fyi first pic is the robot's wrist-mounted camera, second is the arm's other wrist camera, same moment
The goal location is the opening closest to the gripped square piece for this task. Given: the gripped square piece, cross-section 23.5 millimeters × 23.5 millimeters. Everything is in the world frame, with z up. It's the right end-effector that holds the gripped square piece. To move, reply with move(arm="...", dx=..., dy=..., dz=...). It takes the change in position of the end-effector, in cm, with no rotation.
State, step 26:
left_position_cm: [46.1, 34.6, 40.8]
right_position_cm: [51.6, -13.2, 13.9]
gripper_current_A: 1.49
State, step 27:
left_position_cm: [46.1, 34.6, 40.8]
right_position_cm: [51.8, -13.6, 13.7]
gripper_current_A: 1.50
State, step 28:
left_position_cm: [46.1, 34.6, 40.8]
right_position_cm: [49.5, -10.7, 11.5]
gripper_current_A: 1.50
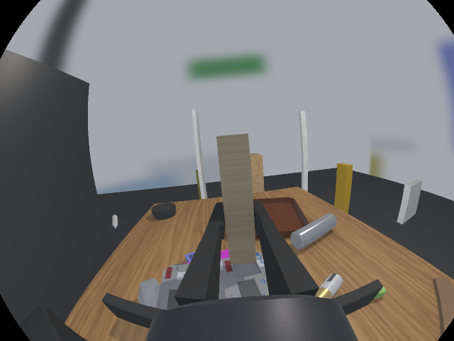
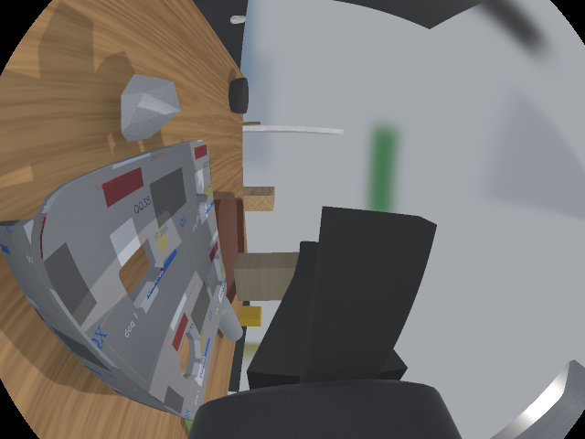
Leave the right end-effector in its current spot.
move(arm="right", dx=0.0, dy=0.0, dz=0.0)
